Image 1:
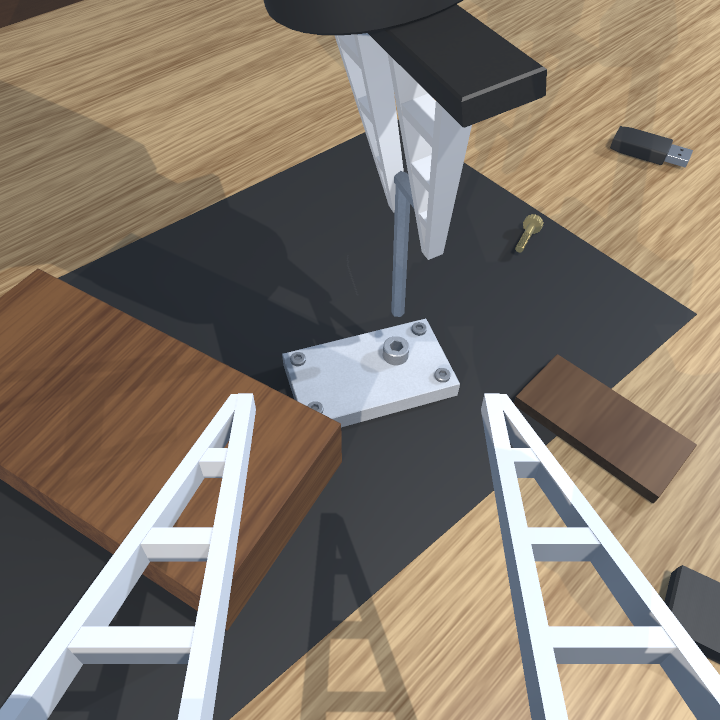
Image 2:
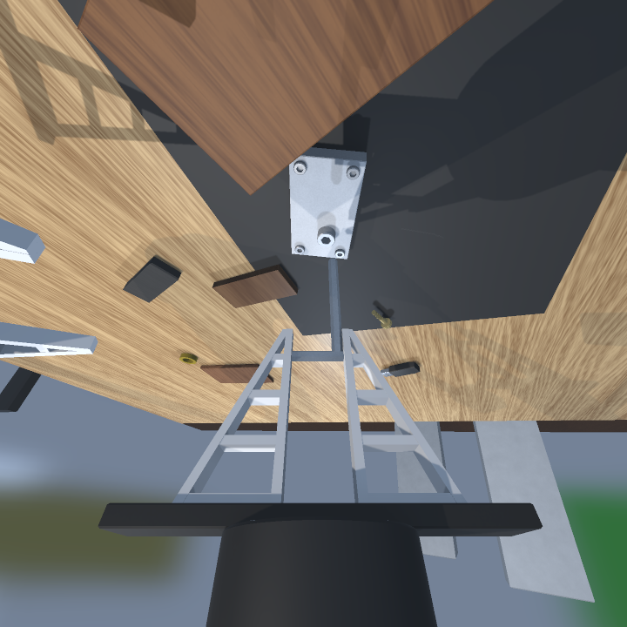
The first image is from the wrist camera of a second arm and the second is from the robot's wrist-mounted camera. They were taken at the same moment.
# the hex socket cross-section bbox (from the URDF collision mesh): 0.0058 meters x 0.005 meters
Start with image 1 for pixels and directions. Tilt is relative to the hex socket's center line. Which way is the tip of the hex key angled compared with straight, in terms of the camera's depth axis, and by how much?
Toward the camera, 5°

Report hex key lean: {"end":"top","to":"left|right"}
{"end":"top","to":"left"}

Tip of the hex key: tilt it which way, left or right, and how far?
2° to the left

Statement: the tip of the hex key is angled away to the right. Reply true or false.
true

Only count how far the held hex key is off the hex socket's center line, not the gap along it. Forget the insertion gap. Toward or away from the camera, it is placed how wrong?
Too far away from the camera
